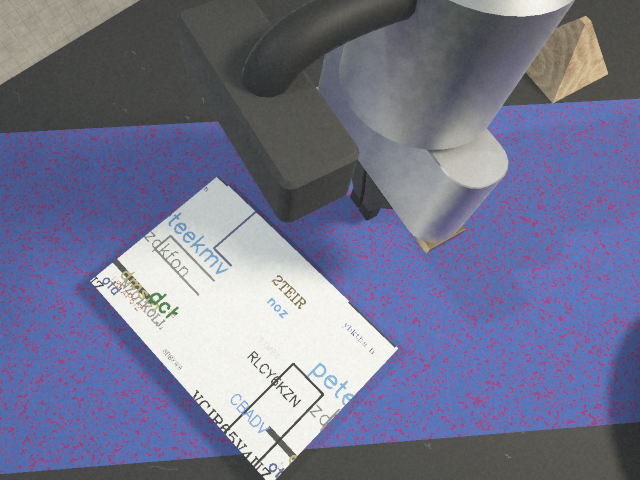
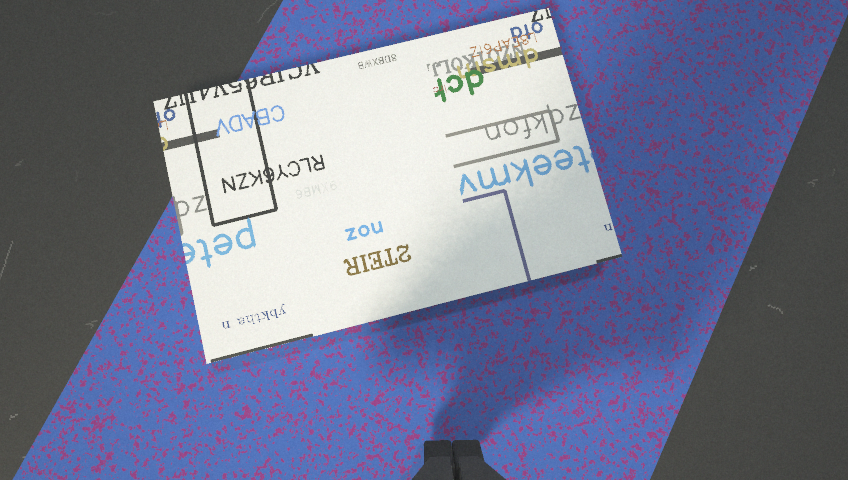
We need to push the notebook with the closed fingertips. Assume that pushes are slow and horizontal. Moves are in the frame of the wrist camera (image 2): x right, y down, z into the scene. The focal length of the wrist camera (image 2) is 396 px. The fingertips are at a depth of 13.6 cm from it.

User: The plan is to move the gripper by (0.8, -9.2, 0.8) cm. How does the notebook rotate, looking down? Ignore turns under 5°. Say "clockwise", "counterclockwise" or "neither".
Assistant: counterclockwise

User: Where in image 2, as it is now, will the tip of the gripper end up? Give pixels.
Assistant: (472, 188)
